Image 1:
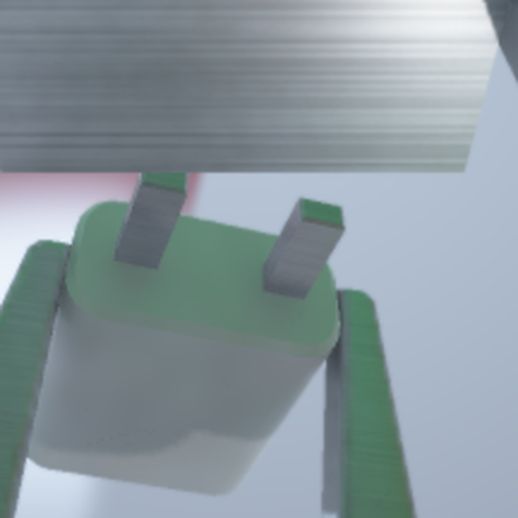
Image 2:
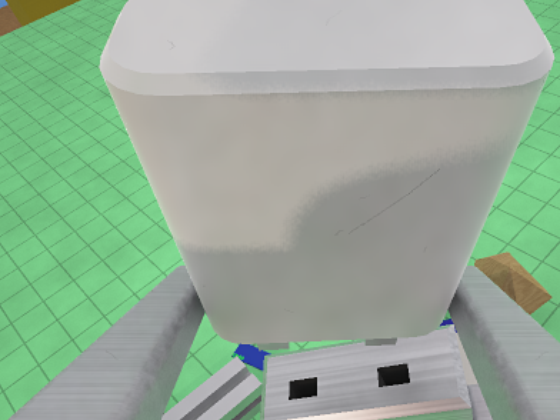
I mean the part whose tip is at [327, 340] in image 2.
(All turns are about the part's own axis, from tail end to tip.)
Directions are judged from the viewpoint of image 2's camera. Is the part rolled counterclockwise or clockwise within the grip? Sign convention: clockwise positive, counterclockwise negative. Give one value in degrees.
-3
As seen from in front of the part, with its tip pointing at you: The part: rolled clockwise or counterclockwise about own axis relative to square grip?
clockwise
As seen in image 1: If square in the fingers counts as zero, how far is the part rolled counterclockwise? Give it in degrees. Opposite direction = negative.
-3
